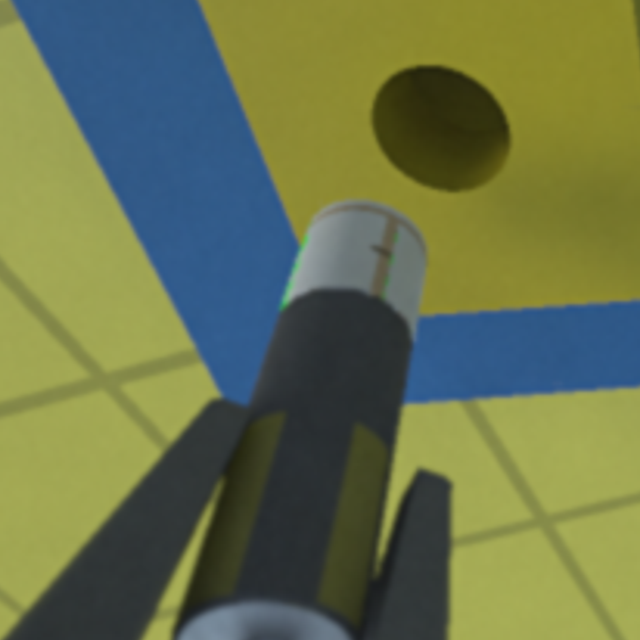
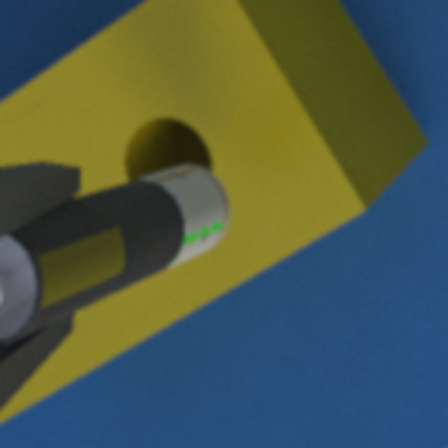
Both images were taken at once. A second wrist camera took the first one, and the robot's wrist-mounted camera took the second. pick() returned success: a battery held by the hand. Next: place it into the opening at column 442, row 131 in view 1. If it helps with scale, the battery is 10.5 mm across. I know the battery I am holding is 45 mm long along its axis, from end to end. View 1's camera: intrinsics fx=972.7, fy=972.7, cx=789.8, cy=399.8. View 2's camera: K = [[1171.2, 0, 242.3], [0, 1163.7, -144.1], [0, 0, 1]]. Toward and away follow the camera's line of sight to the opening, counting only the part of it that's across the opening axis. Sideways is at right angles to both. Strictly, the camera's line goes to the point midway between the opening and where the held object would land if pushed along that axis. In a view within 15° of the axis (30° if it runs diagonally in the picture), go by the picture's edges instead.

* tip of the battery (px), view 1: (368, 247)
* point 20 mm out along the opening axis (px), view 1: (390, 232)
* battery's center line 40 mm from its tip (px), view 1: (281, 597)
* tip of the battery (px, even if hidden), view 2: (192, 208)
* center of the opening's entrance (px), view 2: (168, 165)
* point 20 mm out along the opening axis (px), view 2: (96, 207)
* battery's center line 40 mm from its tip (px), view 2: (14, 275)
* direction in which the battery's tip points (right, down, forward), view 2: [0.37, 0.12, 0.92]
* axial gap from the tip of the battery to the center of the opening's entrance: 0.0111 m
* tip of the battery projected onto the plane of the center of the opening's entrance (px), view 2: (226, 184)
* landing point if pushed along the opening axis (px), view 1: (397, 191)
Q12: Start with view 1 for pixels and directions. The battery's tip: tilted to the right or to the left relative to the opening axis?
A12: left
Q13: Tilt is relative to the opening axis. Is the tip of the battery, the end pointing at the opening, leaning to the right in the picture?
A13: No
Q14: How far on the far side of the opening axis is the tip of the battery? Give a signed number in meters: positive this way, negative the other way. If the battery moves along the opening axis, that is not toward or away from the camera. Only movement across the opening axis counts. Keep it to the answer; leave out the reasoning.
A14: 0.0086
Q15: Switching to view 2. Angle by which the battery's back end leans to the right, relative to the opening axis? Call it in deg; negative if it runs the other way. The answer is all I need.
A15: 0
